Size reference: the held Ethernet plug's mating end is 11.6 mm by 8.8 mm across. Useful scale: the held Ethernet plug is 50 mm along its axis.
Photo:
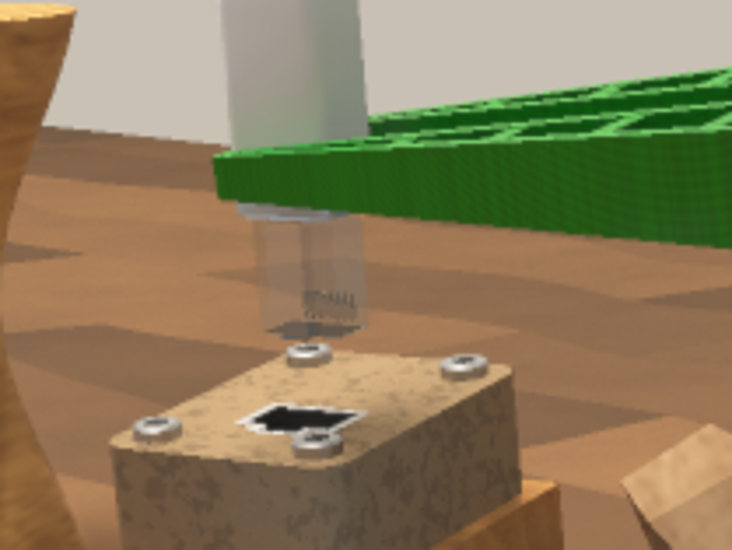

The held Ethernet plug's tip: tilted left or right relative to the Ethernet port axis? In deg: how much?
1° left
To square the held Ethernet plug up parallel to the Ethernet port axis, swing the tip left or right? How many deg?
1° right
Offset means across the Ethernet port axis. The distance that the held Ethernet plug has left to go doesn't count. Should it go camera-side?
No.
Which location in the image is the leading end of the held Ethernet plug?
(315, 329)
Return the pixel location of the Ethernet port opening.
(301, 418)
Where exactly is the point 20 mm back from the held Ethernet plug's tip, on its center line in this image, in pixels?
(302, 171)
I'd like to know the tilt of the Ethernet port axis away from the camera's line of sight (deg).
74
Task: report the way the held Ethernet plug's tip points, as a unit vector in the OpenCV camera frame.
[0.11, 0.98, 0.18]
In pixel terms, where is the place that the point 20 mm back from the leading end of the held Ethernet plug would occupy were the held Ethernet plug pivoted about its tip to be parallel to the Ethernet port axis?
(300, 171)
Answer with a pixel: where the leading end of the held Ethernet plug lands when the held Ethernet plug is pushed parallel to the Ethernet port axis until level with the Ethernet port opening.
(325, 423)
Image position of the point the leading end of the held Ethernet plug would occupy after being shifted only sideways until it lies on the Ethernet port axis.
(292, 325)
